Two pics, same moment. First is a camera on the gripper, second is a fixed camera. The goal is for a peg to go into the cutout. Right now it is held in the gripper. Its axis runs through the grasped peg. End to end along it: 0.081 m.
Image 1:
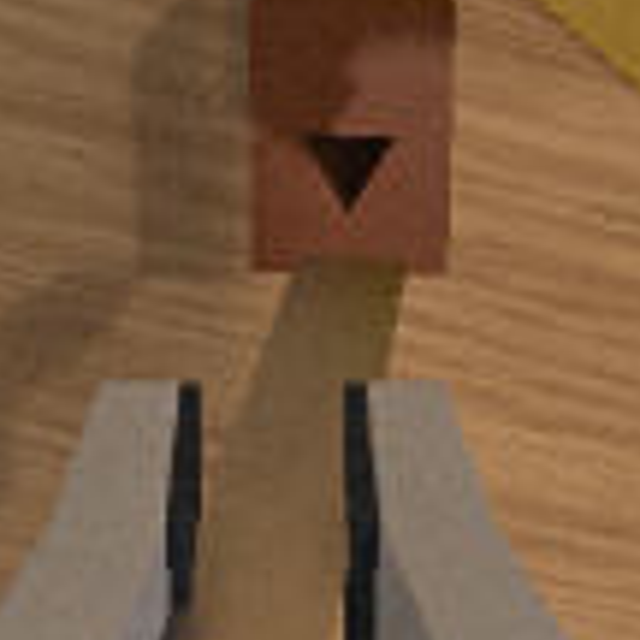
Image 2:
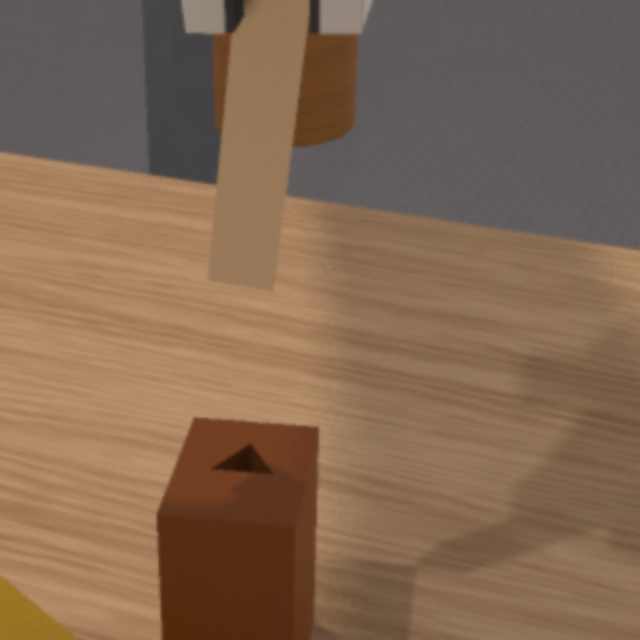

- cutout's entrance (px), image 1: (348,161)
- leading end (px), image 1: (352,287)
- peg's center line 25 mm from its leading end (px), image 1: (327,379)
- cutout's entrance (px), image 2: (244,462)
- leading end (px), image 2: (243,277)
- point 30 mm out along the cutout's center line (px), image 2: (244,336)
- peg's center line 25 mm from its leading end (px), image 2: (257,159)
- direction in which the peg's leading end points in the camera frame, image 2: [-0.10, 0.80, 0.59]
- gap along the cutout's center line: 43.4 mm
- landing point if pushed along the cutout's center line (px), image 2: (244,464)
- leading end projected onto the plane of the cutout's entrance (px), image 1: (348,155)
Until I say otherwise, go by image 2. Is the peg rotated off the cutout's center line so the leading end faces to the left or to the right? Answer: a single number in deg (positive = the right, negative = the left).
-6
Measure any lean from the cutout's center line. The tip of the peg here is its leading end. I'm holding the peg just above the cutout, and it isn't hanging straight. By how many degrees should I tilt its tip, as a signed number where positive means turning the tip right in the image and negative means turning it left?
6°
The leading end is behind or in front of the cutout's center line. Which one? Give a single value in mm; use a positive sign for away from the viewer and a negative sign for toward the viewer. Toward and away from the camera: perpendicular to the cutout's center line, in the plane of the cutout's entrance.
-0.9
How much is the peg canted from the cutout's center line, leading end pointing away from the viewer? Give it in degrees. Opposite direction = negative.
4
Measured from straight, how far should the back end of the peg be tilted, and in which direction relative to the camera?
4°, away from the camera
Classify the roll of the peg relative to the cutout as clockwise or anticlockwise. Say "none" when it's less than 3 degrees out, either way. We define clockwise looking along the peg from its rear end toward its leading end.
none
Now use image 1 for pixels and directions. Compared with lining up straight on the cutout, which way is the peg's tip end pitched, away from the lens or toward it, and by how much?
Away from the lens, 3°
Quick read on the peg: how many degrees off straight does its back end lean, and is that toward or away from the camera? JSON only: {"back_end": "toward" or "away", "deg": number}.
{"back_end": "toward", "deg": 3}
